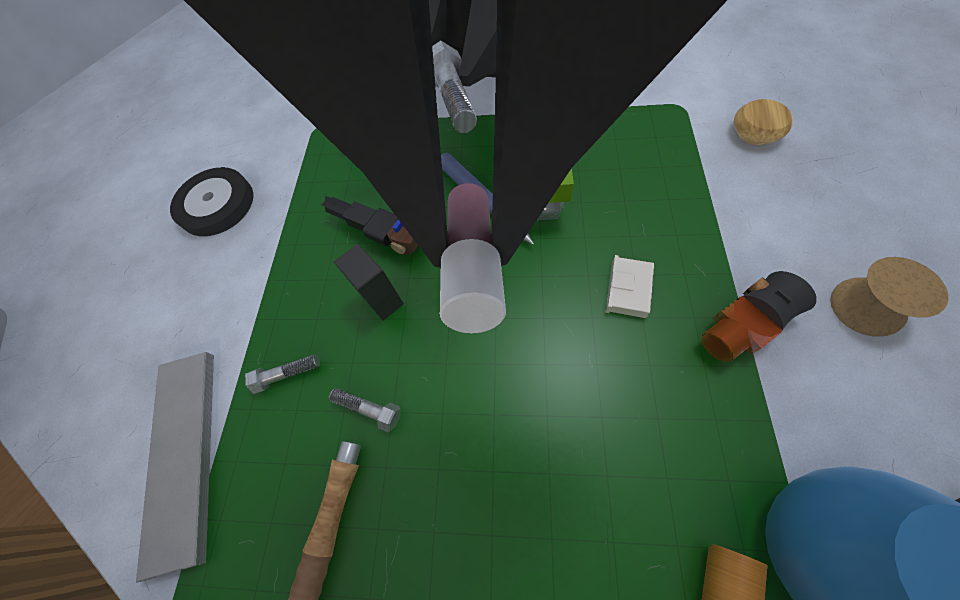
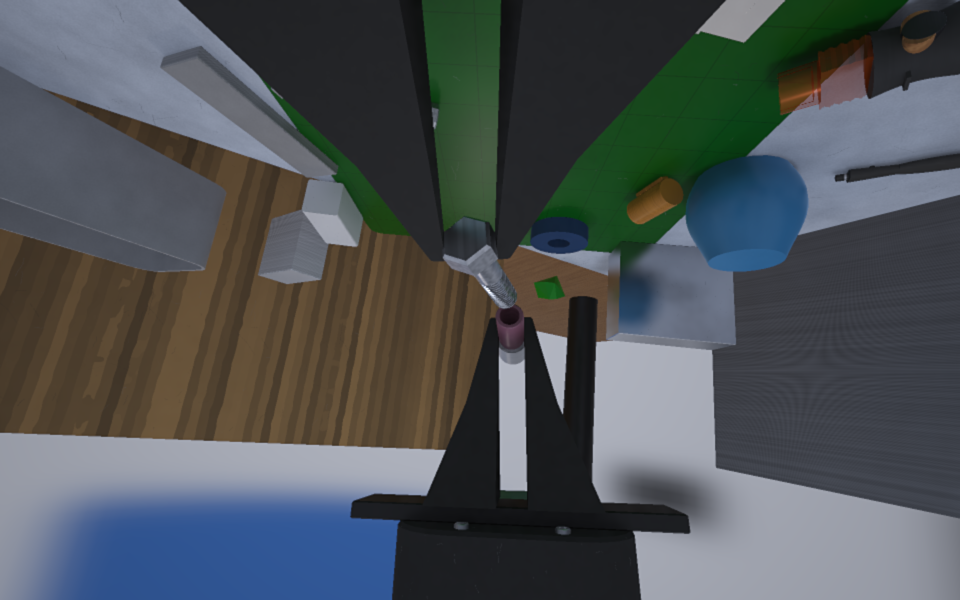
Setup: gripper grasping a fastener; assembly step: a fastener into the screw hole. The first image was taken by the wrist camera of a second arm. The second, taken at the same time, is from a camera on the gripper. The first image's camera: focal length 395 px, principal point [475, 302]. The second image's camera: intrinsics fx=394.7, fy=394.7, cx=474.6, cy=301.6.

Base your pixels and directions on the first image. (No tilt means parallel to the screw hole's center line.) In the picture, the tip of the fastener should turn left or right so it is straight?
left

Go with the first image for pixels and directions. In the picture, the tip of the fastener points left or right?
right

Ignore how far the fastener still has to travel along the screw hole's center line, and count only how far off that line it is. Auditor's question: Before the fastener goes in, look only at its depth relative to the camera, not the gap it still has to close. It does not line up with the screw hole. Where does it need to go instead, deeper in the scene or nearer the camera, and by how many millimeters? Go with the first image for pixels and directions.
Deeper in the scene, 7.5 mm

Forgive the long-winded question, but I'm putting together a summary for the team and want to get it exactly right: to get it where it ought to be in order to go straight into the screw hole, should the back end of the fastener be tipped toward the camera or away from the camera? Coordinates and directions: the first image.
Away

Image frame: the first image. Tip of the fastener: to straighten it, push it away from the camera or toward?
Toward

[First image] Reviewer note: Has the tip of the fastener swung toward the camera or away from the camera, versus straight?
The tip has swung 6° away from the camera.
